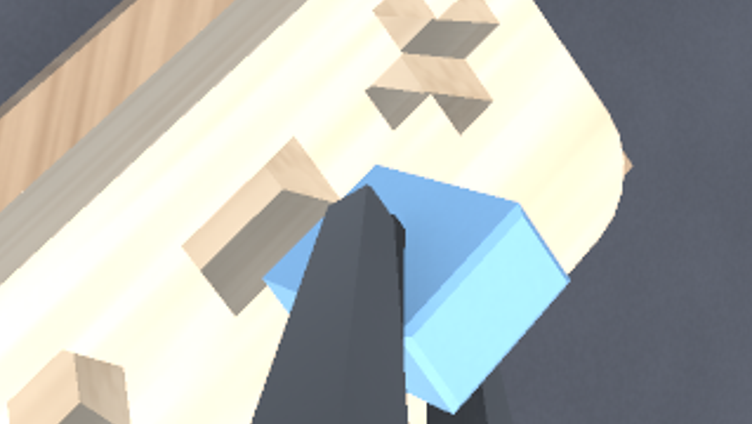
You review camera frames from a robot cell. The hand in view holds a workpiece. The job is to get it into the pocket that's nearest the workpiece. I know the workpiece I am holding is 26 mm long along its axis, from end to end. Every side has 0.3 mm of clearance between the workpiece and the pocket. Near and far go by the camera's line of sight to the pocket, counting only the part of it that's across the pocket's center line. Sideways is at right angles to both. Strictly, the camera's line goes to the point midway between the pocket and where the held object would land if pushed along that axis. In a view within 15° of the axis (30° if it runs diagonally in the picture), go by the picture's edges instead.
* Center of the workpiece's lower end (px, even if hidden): (341, 253)
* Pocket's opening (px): (265, 225)
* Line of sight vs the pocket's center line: 28°
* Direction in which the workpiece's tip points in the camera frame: [-0.54, 0.06, 0.84]
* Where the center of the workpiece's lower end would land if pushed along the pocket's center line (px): (279, 234)
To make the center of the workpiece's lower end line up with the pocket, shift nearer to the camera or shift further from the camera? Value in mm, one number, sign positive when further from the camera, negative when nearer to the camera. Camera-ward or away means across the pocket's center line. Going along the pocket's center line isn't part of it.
-1.9
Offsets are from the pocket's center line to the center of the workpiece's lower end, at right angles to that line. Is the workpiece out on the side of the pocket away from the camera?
Yes
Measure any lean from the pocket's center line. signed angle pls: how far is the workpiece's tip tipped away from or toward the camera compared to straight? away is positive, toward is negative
-2°
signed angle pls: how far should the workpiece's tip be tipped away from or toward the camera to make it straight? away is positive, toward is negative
+2°
